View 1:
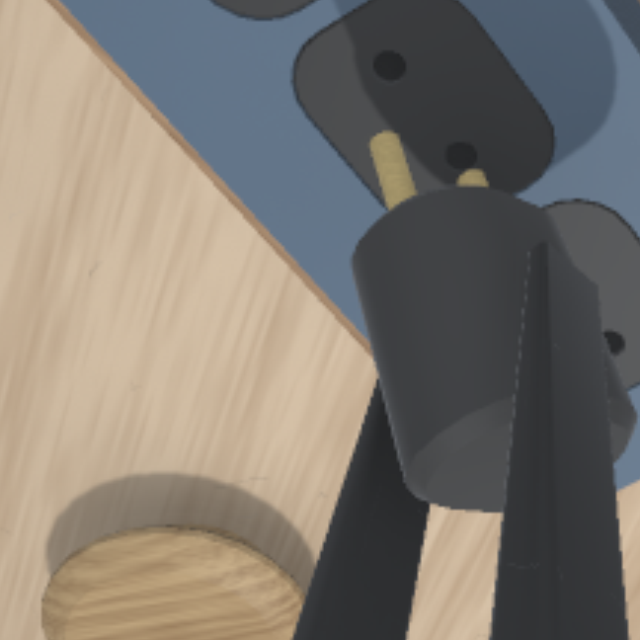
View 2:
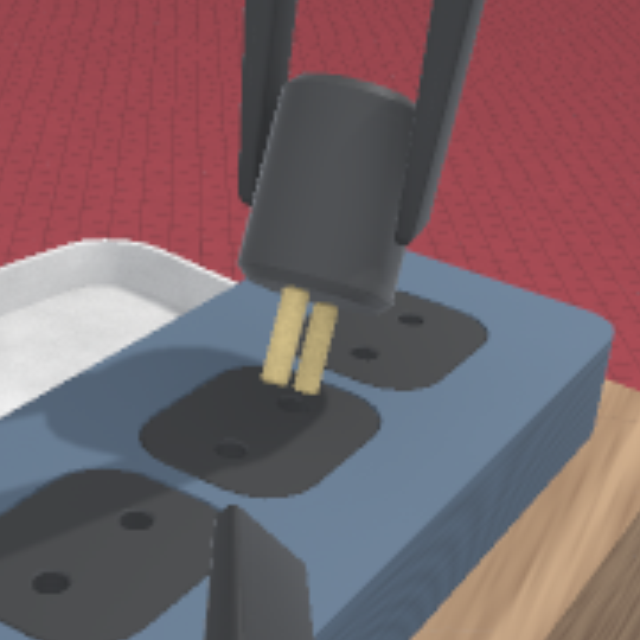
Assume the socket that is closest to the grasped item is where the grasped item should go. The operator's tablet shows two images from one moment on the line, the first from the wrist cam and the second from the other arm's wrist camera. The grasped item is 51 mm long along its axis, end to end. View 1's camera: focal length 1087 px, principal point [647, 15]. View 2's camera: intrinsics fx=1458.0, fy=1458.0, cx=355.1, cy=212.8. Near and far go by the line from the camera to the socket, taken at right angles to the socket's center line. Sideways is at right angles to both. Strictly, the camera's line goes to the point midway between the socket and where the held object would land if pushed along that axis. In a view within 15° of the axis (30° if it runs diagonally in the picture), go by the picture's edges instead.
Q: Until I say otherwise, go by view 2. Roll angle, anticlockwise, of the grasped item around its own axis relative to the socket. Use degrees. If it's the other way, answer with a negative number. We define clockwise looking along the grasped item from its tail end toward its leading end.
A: +10

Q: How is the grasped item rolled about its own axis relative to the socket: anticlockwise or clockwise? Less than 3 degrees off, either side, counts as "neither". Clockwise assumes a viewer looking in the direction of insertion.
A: Anticlockwise

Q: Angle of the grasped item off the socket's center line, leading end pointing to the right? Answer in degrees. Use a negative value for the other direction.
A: -8

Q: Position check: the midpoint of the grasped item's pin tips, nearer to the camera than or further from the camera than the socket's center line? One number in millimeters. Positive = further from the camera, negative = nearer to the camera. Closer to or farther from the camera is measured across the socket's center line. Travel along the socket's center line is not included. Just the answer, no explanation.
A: +3.3

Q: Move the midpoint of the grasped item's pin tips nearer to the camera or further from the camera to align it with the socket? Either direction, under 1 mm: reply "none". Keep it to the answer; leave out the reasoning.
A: Nearer

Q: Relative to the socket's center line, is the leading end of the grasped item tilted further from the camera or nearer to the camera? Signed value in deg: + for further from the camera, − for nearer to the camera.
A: -30

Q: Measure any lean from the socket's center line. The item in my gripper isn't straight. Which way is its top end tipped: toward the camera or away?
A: Away from the camera.

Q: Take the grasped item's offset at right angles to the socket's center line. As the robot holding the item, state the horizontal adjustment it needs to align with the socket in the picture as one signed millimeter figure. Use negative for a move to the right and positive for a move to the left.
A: +3.7 mm

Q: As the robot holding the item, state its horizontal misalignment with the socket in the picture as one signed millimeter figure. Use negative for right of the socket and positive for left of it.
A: -3.7 mm
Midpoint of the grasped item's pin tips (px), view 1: [428, 158]
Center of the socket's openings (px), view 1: [425, 113]
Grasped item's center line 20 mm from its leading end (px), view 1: [464, 263]
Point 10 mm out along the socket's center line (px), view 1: [414, 145]
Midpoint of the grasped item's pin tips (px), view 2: [289, 388]
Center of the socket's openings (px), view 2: [263, 425]
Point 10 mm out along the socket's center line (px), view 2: [269, 373]
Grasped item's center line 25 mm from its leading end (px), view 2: [325, 244]
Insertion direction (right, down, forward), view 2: [-0.12, 0.92, 0.38]
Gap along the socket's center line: 5.8 mm
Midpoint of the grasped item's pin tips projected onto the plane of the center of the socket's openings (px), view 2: [286, 418]
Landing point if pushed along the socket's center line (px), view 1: [434, 140]

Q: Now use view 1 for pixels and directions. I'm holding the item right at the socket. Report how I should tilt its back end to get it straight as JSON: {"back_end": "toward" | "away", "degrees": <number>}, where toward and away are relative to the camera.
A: {"back_end": "toward", "degrees": 13}

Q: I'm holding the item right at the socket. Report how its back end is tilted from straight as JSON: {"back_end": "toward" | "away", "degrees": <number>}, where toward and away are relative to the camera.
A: {"back_end": "away", "degrees": 13}

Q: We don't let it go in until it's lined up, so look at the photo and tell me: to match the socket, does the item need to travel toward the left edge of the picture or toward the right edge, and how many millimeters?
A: Toward the left edge, 2.7 mm

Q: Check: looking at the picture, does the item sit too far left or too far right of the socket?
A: Too far right
